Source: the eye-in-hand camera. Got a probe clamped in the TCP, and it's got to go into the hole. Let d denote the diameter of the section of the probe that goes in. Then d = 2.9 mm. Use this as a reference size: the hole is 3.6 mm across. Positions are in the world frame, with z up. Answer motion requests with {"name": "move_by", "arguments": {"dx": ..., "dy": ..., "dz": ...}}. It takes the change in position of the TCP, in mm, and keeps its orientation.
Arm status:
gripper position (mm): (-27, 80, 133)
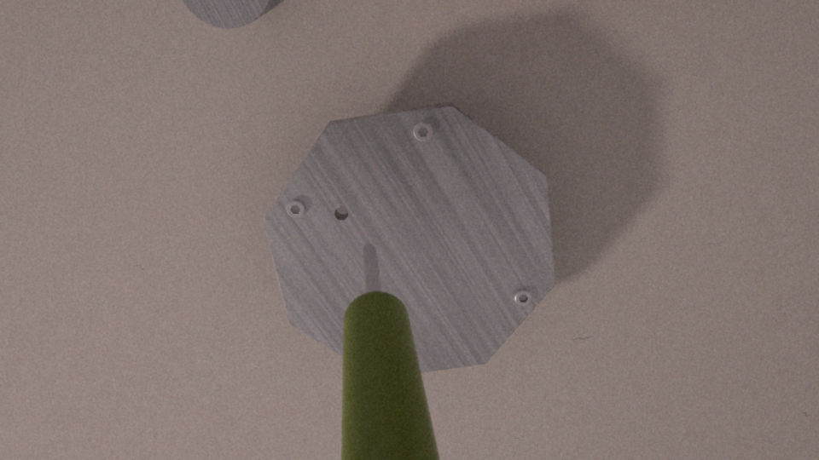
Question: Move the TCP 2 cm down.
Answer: {"name": "move_by", "arguments": {"dx": 0, "dy": 0, "dz": -20}}
